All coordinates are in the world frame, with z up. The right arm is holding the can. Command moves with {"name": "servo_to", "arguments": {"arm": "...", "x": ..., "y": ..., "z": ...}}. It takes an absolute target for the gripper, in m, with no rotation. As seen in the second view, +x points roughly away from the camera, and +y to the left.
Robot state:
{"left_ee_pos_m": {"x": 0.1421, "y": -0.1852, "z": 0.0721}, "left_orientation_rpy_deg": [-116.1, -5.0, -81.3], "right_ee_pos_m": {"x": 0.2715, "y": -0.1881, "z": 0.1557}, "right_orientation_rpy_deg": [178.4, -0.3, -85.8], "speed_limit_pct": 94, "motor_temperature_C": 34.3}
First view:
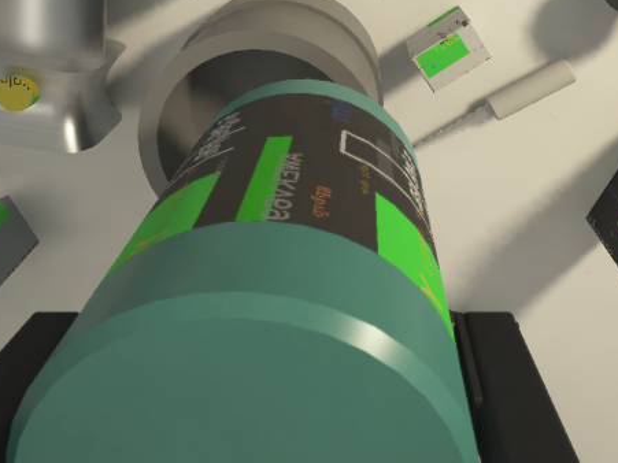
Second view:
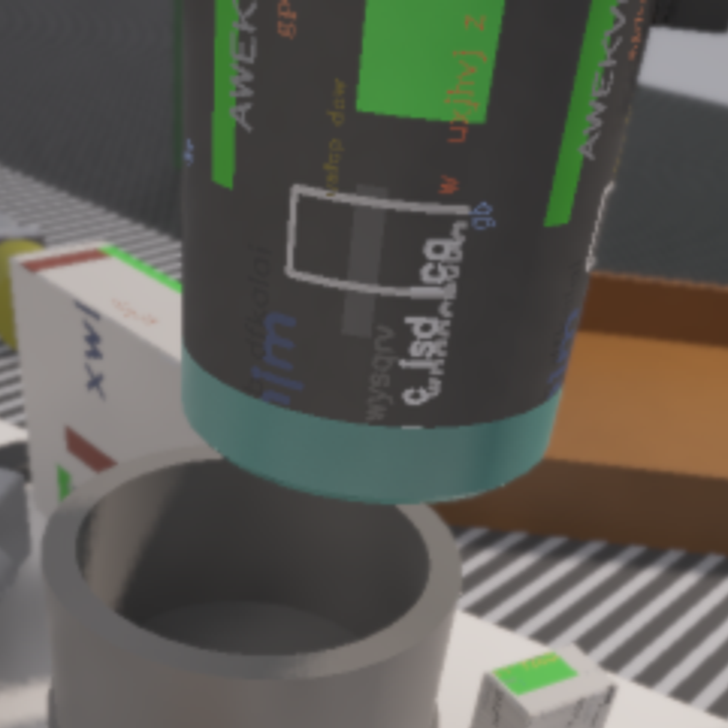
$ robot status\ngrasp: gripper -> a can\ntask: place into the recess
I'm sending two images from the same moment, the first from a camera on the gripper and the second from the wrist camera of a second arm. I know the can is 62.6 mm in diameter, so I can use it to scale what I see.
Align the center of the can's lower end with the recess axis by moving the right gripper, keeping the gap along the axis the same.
{"name": "servo_to", "arguments": {"arm": "right", "x": 0.2686, "y": -0.1709, "z": 0.1557}}
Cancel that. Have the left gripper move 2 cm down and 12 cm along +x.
{"name": "servo_to", "arguments": {"arm": "left", "x": 0.2621, "y": -0.1852, "z": 0.0521}}
